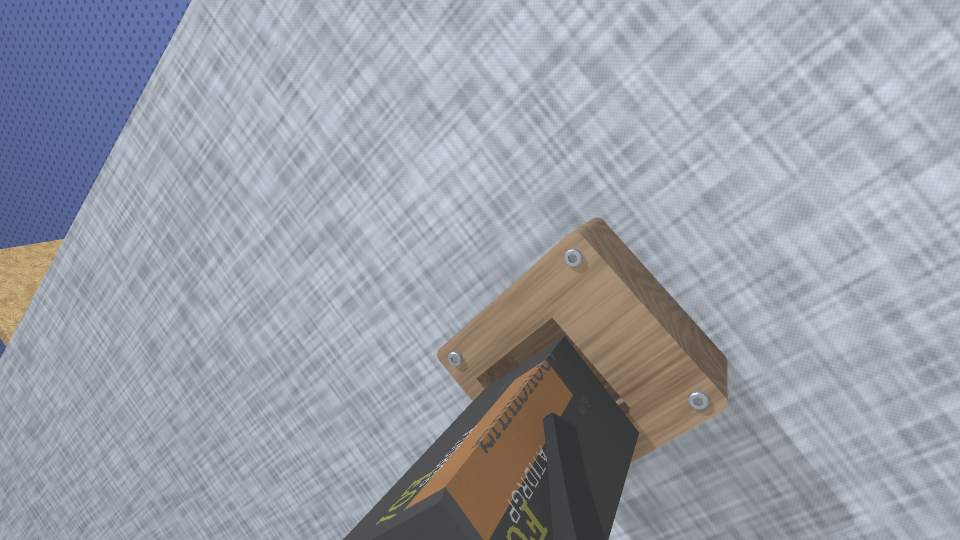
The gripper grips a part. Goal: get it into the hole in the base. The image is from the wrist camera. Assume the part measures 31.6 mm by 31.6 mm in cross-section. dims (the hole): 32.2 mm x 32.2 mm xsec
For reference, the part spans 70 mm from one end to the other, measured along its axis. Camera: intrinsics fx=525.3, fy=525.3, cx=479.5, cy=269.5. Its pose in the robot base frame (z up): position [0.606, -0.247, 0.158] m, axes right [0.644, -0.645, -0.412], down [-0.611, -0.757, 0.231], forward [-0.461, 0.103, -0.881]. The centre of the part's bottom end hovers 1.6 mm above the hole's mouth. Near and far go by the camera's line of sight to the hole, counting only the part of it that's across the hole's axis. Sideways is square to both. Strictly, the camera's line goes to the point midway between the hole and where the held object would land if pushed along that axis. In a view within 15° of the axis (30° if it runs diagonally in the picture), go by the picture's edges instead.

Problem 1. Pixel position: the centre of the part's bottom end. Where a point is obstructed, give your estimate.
[557, 408]

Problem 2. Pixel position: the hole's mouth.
[549, 393]

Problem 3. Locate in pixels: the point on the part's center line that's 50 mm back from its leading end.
[486, 526]

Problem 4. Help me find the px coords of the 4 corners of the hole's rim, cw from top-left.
[476, 378], [552, 317], [632, 410], [546, 463]

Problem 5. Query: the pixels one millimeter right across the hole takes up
3.6

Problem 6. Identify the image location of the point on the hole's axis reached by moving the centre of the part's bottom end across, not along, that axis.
[547, 395]

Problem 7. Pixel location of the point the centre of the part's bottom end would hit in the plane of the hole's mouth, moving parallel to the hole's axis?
[559, 405]

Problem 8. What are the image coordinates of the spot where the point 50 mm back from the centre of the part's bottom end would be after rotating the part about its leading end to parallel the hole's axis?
[486, 526]

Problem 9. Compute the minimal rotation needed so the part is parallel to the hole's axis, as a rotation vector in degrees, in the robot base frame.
[0, 0, 0]

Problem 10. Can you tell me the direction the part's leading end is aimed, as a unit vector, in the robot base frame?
[0.00, 0.00, -1.00]

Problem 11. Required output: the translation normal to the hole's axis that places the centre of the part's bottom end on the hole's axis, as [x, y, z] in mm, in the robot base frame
[0.0, 4.4, 0.0]

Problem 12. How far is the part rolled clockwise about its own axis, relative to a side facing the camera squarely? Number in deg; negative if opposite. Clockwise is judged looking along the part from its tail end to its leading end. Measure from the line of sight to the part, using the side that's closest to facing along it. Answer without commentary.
24

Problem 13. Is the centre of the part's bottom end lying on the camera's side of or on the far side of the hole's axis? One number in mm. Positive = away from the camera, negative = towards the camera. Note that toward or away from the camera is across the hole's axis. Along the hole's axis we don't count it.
1.4

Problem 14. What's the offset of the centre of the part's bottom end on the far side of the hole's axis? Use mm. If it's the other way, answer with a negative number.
1.4

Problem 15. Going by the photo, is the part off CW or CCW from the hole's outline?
It's off 3° CW.

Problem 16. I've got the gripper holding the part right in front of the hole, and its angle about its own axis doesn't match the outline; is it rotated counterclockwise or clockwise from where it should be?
It's rotated 3° clockwise from where it should be.
